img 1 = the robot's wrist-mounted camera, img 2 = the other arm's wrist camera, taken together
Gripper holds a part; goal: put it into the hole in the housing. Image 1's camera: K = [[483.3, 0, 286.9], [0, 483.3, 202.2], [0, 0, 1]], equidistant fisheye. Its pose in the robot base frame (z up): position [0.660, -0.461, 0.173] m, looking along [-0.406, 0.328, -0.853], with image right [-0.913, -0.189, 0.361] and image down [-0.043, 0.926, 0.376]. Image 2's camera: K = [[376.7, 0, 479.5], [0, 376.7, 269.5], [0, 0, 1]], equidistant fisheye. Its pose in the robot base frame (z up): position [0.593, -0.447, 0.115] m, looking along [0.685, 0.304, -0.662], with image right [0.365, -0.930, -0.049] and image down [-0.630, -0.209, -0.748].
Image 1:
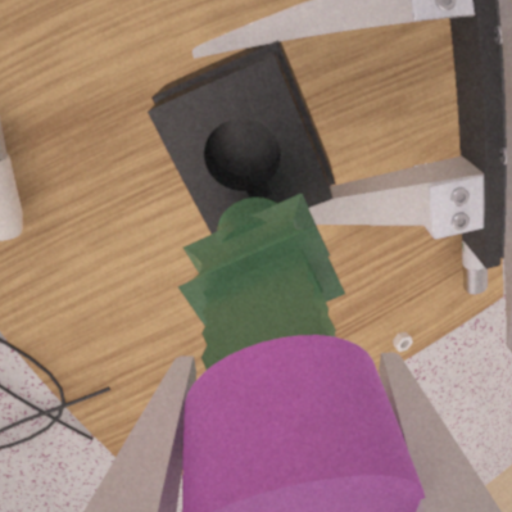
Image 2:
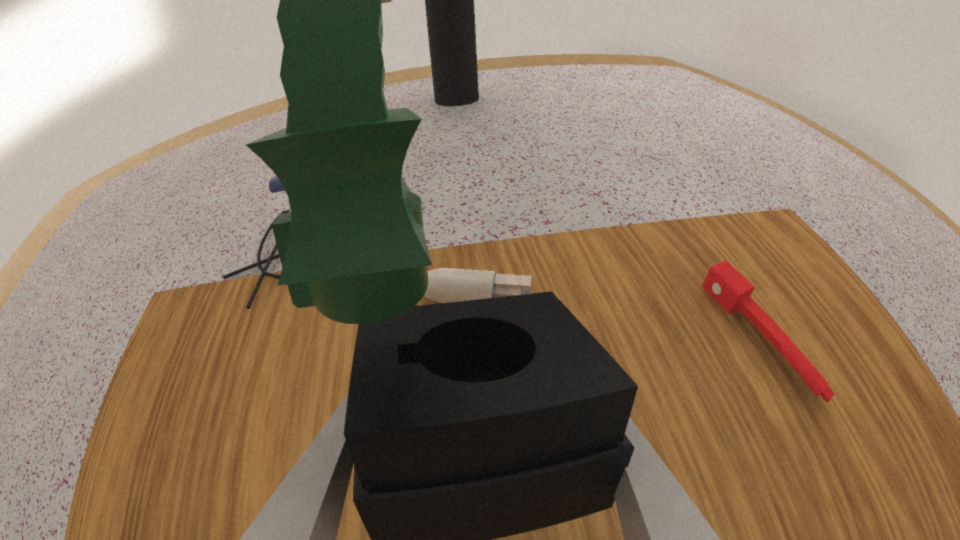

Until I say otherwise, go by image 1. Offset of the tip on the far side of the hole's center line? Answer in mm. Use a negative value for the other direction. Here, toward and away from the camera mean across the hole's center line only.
14.0
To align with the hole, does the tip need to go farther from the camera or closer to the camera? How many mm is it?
closer, 14.0 mm
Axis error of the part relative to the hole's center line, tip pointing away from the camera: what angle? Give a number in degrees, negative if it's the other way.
2
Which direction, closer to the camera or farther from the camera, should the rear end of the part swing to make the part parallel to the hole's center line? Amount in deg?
farther, 2 deg
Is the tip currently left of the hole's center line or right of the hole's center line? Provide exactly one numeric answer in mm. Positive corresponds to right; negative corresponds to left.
5.5
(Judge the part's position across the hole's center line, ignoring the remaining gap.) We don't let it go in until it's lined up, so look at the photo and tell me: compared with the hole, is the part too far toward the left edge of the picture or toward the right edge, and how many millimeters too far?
Toward the right edge, 5.5 mm
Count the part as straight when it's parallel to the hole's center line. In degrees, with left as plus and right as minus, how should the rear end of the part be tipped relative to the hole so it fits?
+6°
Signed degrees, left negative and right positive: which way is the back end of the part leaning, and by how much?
+6°
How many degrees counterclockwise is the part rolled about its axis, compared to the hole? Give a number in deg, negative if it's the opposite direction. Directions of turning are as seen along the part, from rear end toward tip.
1
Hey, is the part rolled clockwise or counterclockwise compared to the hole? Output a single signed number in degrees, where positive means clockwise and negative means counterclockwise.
-1
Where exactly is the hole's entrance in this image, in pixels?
(241, 155)
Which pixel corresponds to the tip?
(254, 230)
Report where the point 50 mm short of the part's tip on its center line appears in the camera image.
(278, 391)
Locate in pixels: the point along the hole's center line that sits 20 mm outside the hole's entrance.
(234, 190)
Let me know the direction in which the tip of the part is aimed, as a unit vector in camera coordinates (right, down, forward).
[-0.13, -0.41, 0.90]
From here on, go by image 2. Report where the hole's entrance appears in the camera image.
(475, 345)
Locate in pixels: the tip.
(370, 291)
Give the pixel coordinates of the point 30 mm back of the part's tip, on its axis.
(342, 74)
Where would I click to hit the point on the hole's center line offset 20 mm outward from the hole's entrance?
(472, 216)
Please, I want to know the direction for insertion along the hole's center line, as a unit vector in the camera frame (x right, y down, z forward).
[0.02, 0.93, 0.36]
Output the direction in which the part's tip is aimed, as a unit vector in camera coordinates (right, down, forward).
[0.02, 0.89, 0.46]
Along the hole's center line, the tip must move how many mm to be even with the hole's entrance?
9.4 mm
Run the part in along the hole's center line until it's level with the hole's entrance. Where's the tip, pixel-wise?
(379, 346)
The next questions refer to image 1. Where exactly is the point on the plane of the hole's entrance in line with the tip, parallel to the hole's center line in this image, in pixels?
(256, 212)
